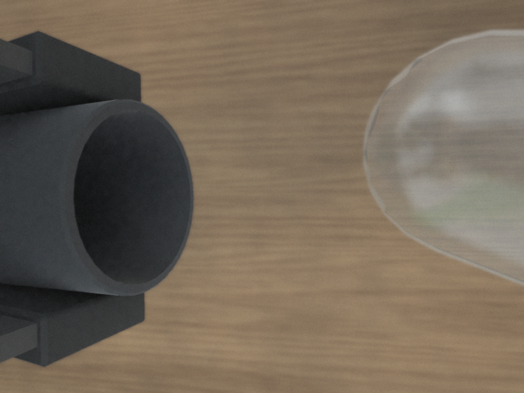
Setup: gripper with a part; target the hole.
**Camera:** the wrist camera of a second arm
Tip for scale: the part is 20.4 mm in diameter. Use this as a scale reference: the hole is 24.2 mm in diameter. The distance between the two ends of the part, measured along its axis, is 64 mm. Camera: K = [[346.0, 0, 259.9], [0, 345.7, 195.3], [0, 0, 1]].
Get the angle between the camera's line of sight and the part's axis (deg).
79
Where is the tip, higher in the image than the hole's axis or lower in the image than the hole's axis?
higher
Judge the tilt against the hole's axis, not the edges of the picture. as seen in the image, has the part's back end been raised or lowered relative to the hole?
it's been lowered.
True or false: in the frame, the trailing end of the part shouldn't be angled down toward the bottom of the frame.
True
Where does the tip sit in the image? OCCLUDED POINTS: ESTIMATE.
(372, 121)
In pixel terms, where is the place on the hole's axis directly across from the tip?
(374, 193)
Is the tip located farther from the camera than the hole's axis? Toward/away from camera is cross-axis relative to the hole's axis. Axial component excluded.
no
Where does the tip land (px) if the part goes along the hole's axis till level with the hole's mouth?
(131, 142)
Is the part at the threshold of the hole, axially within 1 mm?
no
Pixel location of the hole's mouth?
(145, 197)
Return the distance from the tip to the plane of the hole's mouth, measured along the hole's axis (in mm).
30.9
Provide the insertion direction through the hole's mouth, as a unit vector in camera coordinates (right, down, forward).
[-0.94, 0.02, 0.34]
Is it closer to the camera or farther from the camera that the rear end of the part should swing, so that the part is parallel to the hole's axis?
farther
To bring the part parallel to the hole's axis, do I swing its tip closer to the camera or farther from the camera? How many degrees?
8° closer
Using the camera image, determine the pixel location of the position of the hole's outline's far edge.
(190, 189)
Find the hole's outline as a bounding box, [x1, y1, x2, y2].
[74, 110, 190, 284]
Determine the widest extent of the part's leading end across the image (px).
40
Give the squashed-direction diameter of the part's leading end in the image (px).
7
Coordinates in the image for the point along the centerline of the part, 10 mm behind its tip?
(477, 150)
